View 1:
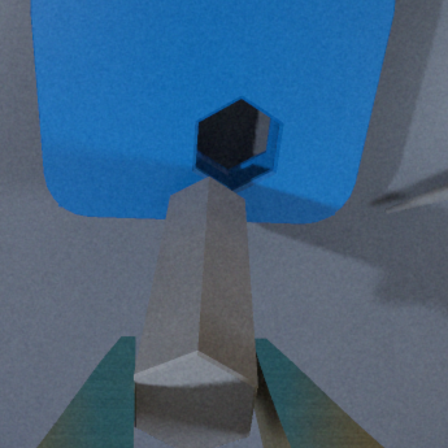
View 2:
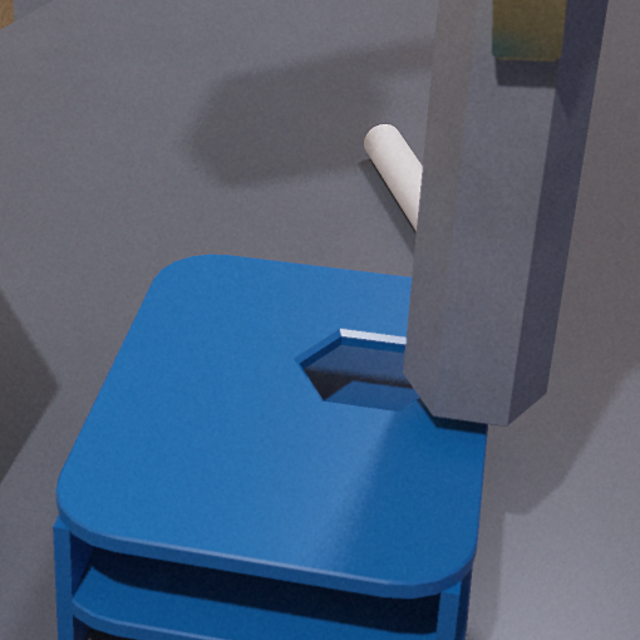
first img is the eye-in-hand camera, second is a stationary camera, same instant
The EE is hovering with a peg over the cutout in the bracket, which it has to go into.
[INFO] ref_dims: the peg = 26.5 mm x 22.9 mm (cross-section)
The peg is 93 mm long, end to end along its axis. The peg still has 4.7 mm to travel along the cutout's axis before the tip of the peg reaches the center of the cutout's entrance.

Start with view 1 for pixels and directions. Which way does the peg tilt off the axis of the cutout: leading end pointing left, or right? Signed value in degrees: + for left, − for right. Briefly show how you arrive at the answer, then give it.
Leading end at (205, 216)
50 mm back along its center line: (200, 296)
If it were straight, that would be at (210, 295)
The difference has a component of 10.2 px left
At about 4.06 px/mm, that's 10.2 / 4.06 = 2.5 mm
Its rear end leans asin(2.5 / 50) = 3° that way, so its leading end points right
Answer: -3
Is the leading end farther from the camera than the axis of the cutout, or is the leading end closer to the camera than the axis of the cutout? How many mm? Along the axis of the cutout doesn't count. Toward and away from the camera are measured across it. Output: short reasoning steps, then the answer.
View 1: leading end at (205, 216), cutout at (236, 147)
View 2: leading end at (473, 385), cutout at (368, 368)
Let g be the gap along the axis, d the offset away from view 1's camera, and s the offset to the right in view 1
s ≈ -12.0 mm
In view 1 it looks 17.4 mm out along the axis: 0.29 g + 0.95 d + 0.1 s = 17.4
In view 2 it looks -1.3 mm out along the axis: 0.83 g + 0.08 d + 0.55 s = -1.3
Solving: g = 4.6 mm, d = 18.2 mm
Answer: 18.2 mm farther
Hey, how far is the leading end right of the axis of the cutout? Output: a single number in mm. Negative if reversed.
-12.0
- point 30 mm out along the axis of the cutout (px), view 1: (244, 181)
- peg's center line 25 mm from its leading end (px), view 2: (487, 274)
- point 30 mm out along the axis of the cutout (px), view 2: (379, 235)
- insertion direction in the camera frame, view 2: [0.01, 0.88, 0.47]
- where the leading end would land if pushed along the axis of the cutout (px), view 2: (471, 406)
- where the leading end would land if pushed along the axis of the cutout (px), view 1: (205, 211)
